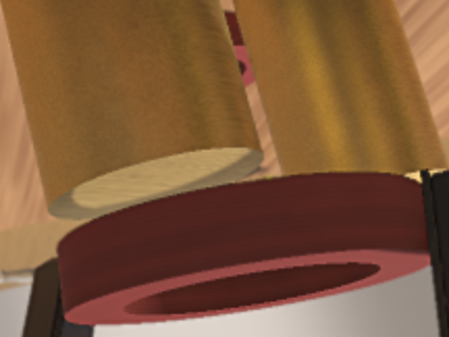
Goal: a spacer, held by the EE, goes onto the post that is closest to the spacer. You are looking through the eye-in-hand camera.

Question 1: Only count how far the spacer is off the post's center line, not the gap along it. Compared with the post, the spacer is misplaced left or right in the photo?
Right
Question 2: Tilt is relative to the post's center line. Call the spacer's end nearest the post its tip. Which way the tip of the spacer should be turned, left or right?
It should be turned to the left.
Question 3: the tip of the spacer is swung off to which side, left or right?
right
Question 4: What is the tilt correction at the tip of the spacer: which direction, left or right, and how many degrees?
Left, 6°
